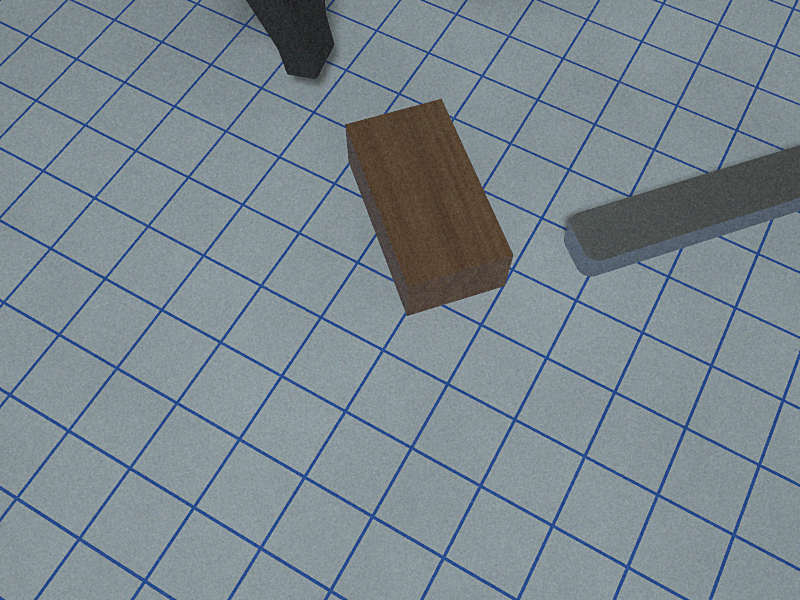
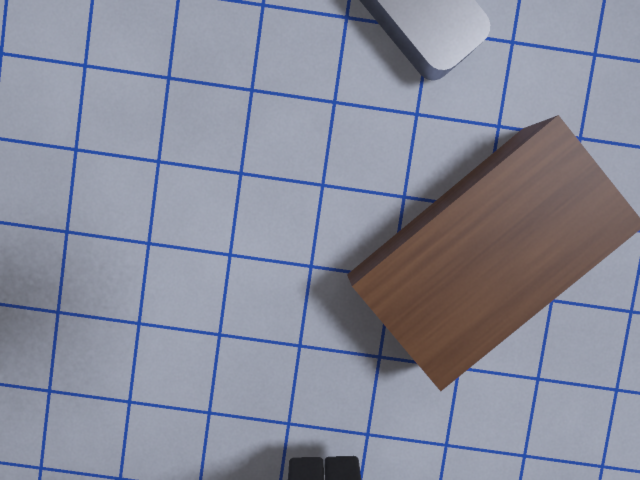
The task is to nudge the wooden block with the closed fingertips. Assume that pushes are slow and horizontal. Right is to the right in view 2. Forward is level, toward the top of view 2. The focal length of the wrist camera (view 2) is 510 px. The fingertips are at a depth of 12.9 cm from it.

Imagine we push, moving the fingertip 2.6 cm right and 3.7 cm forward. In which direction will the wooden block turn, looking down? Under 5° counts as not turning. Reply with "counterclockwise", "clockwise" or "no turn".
no turn
